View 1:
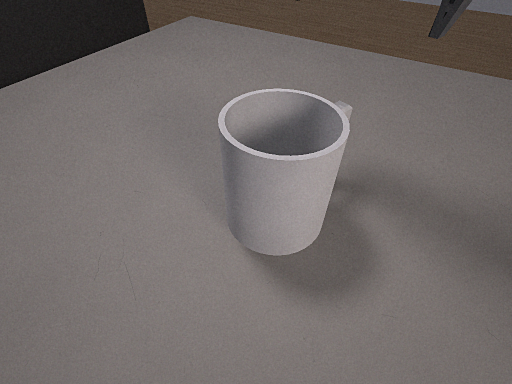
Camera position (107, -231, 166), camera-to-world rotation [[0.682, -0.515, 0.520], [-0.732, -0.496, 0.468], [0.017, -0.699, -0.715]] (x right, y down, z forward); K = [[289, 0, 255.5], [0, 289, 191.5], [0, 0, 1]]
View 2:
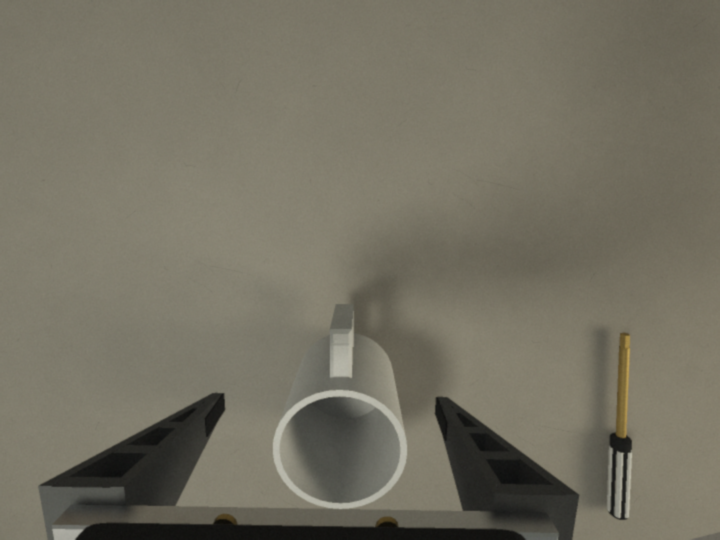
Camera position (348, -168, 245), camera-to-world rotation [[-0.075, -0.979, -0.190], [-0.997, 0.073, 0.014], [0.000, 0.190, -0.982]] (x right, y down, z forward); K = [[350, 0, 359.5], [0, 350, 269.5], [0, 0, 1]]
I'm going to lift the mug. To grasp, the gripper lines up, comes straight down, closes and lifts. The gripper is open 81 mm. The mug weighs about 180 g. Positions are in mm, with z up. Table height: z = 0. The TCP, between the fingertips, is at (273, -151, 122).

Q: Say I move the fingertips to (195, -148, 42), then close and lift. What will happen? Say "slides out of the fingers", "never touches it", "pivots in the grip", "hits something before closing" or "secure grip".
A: secure grip

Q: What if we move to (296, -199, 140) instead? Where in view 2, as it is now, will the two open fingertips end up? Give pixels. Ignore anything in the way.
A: (342, 357) and (594, 361)

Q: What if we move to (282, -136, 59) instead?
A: (239, 326) and (384, 329)

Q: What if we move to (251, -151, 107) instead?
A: (245, 428) and (429, 431)

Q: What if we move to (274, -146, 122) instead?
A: (211, 400) and (421, 404)

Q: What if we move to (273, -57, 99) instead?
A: (40, 386) and (219, 389)

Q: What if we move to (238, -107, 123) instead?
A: (129, 489) and (330, 492)
